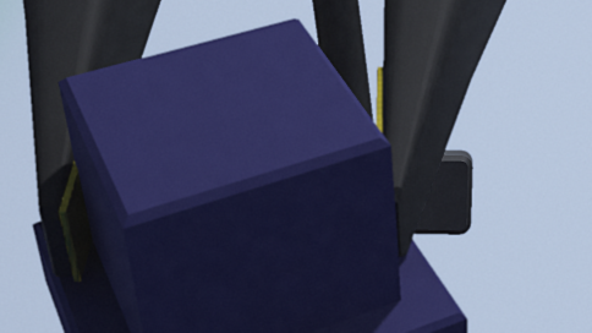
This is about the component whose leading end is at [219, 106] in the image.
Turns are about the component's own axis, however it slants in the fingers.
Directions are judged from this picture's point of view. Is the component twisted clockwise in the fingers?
no
